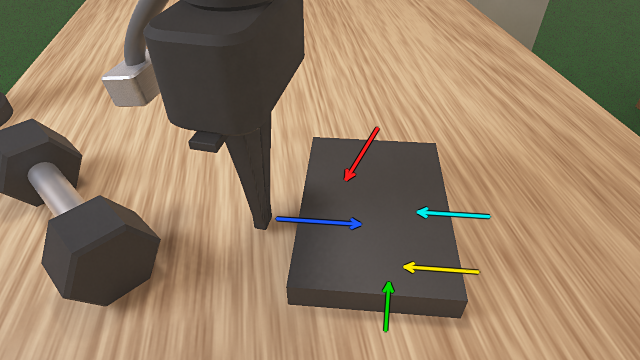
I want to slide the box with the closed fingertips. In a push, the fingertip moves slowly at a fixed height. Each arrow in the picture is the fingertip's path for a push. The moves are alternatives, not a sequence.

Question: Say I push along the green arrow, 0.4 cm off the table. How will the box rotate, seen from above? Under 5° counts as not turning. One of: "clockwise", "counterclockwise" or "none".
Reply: none

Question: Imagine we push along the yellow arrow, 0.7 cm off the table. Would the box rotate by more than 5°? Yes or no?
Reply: Yes

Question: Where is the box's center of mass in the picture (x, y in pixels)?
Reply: [373, 211]
